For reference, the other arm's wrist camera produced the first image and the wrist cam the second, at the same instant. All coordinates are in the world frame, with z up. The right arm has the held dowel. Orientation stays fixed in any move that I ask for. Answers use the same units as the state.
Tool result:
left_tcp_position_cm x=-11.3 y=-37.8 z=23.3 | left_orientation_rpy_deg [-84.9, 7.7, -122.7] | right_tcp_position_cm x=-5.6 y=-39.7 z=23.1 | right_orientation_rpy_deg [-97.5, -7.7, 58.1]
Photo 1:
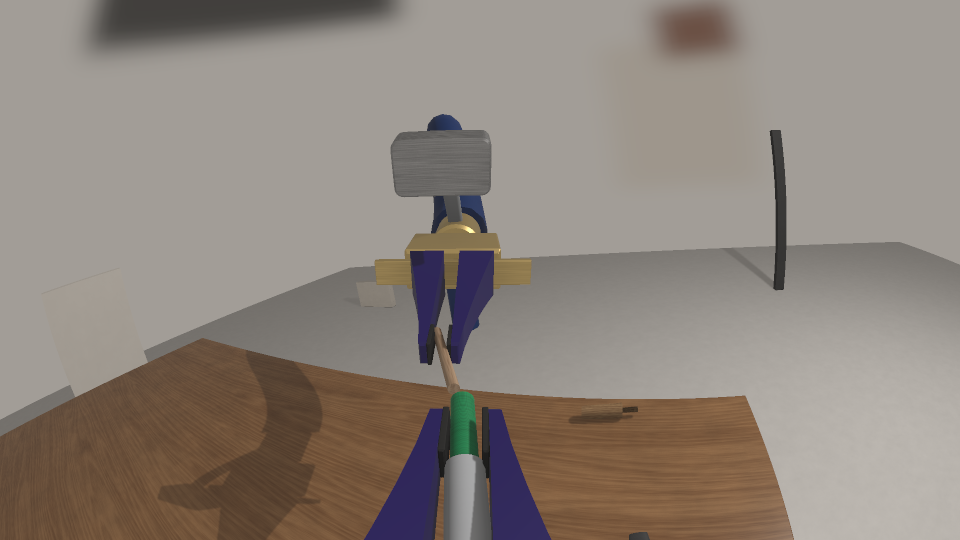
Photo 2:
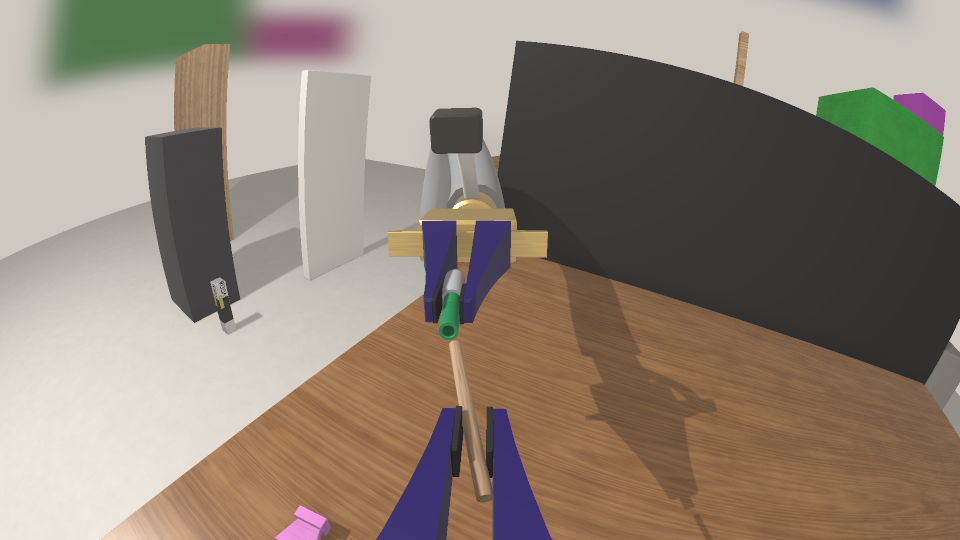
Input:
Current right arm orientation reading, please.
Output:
[-97.5, -7.7, 58.1]

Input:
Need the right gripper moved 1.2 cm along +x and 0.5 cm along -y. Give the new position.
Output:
x=-4.4 y=-40.2 z=23.1
